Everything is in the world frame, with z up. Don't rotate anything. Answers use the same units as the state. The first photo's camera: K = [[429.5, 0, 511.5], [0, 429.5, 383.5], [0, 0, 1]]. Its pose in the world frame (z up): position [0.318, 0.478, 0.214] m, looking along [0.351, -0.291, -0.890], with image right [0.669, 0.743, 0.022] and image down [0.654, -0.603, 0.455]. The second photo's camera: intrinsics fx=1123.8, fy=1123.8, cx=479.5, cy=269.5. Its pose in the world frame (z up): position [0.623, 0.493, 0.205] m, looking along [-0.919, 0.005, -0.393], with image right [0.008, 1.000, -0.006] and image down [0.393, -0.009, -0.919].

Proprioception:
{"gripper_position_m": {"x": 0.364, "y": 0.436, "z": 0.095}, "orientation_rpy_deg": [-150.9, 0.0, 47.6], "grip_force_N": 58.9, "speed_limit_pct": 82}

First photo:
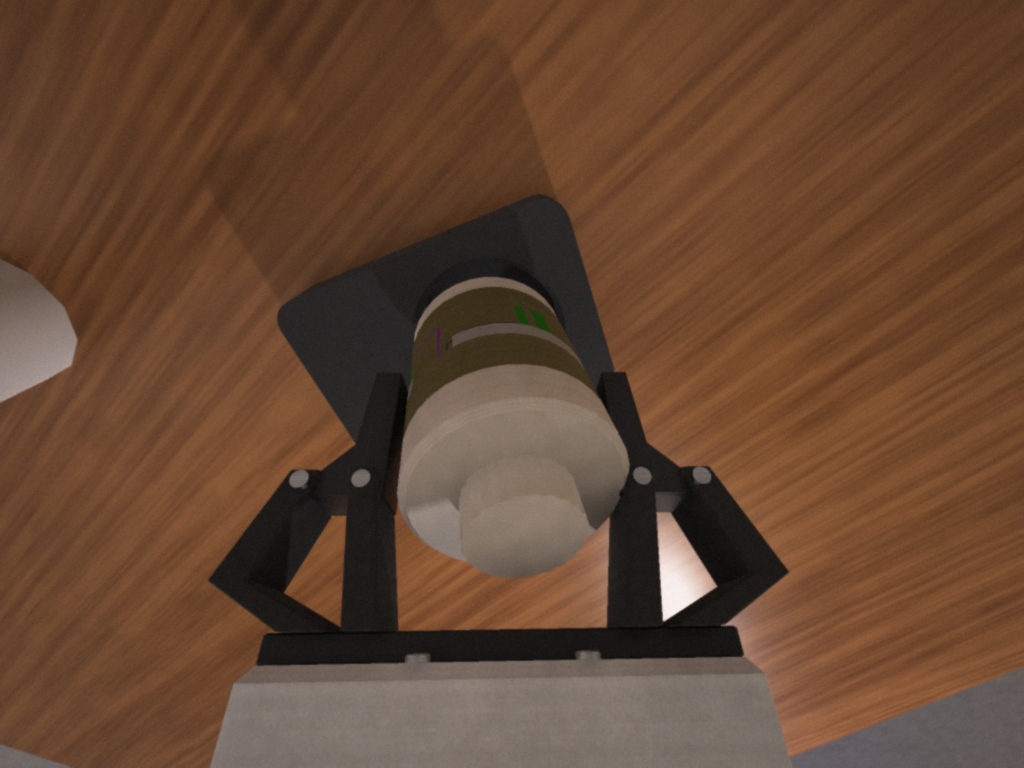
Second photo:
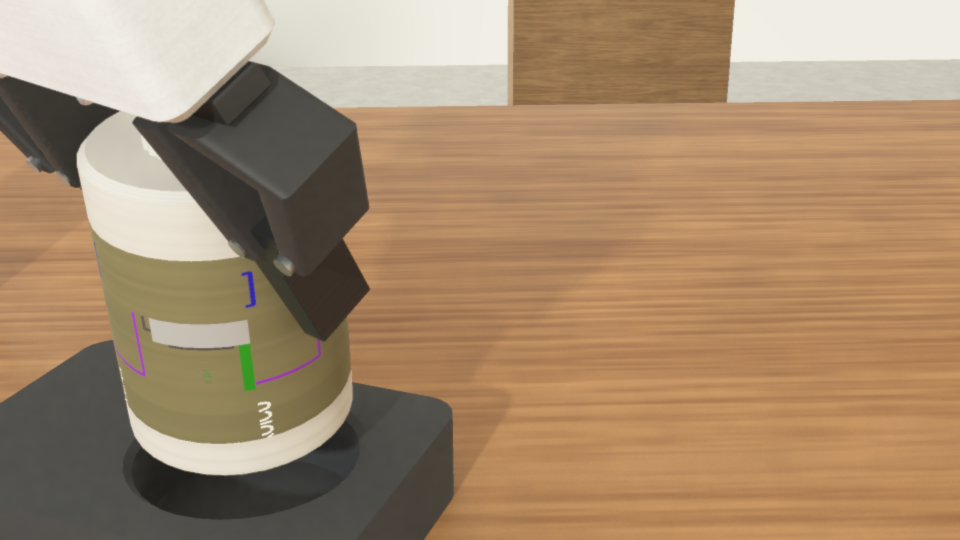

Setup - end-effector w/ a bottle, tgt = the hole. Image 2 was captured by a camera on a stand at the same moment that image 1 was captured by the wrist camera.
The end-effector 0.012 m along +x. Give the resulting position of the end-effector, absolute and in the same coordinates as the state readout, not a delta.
{"x": 0.376, "y": 0.436, "z": 0.095}
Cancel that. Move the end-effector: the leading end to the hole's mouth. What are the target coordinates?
{"x": 0.364, "y": 0.436, "z": 0.082}
